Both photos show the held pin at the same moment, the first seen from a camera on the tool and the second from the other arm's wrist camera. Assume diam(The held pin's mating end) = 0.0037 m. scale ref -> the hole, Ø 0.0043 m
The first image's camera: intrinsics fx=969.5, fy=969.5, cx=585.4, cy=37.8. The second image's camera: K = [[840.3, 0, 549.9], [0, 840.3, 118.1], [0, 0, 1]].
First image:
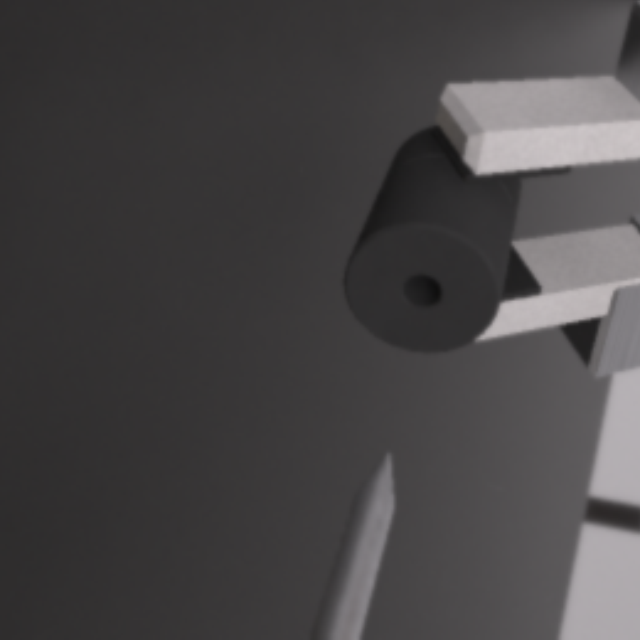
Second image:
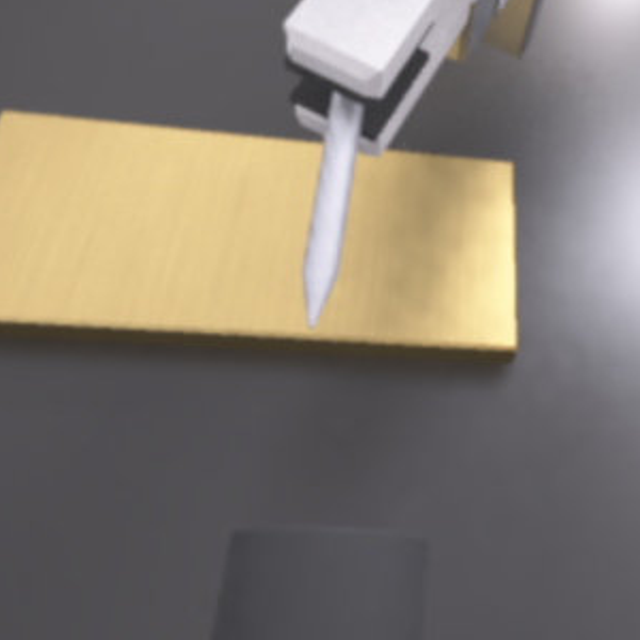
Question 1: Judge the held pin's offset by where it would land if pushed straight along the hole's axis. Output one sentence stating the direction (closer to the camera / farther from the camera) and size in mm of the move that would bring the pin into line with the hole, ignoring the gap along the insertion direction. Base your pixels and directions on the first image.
Move it 4.6 mm closer to the camera.

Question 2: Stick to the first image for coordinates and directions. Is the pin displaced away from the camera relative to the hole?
Yes

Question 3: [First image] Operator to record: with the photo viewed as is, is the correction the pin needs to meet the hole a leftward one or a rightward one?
Leftward

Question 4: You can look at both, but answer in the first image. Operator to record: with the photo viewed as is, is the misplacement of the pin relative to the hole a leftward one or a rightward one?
Rightward

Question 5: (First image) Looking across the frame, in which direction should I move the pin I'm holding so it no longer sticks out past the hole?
To the left.
